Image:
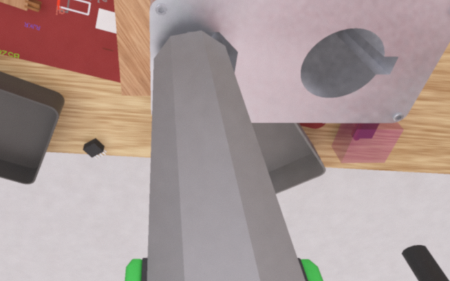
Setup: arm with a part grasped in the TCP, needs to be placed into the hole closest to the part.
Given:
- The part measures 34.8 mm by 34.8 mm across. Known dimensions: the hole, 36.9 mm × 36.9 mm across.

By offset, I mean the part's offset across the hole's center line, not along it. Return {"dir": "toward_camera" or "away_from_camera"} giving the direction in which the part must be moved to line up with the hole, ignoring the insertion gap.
{"dir": "away_from_camera"}

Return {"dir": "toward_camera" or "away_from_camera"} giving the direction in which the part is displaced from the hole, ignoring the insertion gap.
{"dir": "toward_camera"}

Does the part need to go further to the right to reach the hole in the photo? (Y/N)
Y
